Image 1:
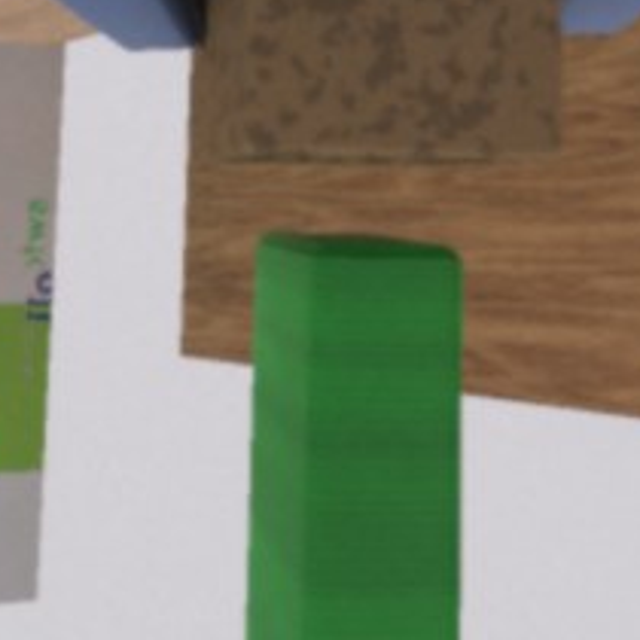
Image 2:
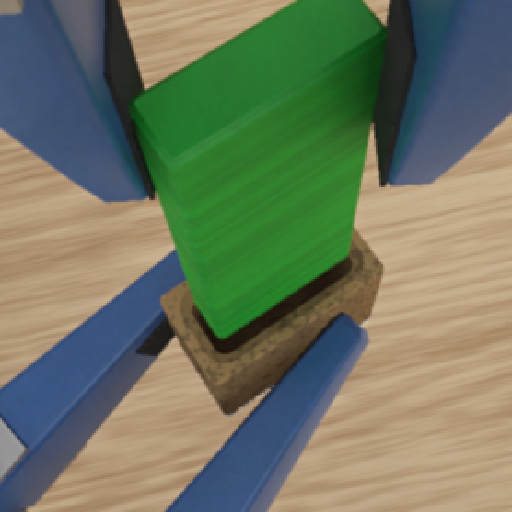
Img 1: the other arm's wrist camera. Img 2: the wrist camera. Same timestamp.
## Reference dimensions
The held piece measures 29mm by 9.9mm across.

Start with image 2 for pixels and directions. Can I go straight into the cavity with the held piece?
Yes. It's lined up and straight, so push it straight in.
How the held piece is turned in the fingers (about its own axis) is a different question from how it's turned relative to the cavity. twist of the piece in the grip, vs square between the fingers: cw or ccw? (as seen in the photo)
ccw
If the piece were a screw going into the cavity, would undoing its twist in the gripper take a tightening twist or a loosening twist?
It would take a tightening twist of 31.0 degrees.
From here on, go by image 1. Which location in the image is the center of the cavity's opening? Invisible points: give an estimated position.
(350,161)
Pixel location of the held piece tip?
(348,237)
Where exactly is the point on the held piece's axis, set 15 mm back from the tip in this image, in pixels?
(344,457)
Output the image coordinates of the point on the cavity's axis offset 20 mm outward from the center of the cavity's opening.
(345,452)
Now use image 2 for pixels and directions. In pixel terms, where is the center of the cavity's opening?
(272,283)
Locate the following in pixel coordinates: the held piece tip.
(271,275)
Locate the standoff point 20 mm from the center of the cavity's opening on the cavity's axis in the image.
(270,251)
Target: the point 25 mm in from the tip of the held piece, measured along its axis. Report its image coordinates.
(269,232)
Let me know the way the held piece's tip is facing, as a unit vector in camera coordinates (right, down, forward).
[0.05, 0.44, 0.89]
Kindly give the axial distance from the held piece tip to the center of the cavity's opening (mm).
5.4 mm
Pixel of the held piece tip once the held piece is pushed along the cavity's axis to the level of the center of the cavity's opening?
(272,283)
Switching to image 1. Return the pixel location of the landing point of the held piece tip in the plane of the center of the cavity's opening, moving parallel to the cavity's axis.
(350,161)
